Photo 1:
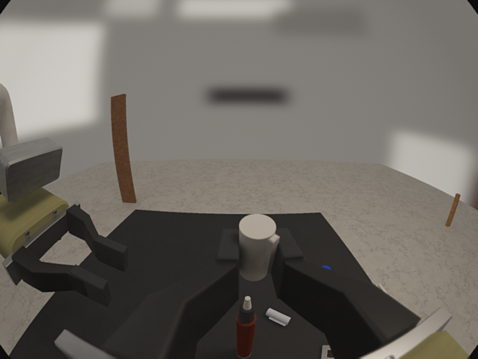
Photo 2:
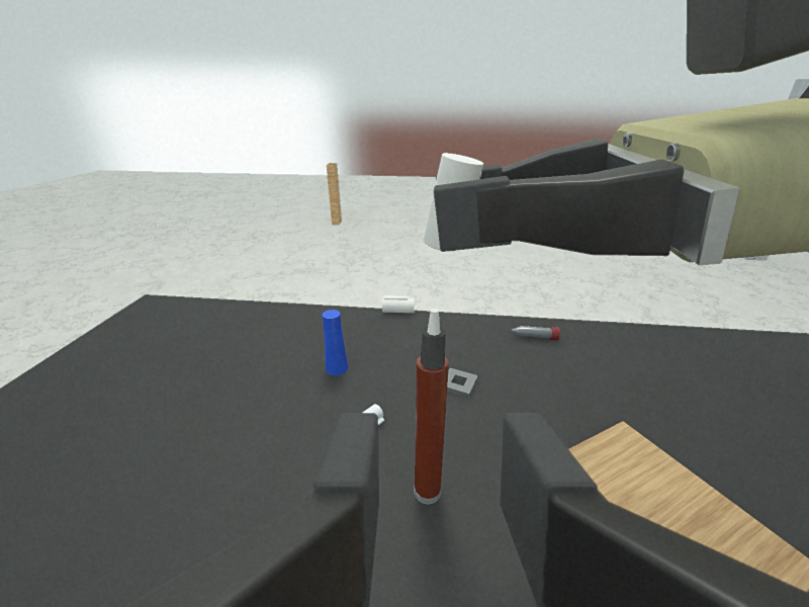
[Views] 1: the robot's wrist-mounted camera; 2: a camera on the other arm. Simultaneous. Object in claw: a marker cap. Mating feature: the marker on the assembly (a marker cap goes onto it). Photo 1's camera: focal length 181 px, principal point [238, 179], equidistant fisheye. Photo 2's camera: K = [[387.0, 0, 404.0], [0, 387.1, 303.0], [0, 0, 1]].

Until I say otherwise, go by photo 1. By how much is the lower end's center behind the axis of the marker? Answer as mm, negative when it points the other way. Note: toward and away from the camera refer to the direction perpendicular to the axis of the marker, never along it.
-1
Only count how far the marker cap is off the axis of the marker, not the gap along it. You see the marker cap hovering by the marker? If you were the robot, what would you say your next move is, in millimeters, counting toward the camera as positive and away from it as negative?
-1 mm
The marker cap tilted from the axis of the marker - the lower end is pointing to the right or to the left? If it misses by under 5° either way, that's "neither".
neither
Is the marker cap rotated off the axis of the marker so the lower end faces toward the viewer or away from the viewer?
away
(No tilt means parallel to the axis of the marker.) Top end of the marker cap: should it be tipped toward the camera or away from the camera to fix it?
away
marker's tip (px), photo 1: [247, 298]
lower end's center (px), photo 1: [253, 269]
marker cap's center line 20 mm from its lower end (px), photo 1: [255, 245]
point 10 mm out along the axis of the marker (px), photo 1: [248, 289]
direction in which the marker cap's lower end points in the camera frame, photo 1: [0.00, 0.88, 0.48]
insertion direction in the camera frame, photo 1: [0.00, 0.95, 0.30]
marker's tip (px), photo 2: [434, 310]
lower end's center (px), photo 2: [441, 243]
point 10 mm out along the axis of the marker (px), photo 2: [435, 289]
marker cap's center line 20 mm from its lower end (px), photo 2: [453, 193]
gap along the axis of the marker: 29 mm
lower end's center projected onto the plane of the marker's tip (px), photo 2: [438, 308]
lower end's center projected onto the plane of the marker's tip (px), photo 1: [250, 299]
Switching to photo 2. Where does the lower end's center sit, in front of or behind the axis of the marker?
behind
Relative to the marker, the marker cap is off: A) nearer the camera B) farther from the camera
B
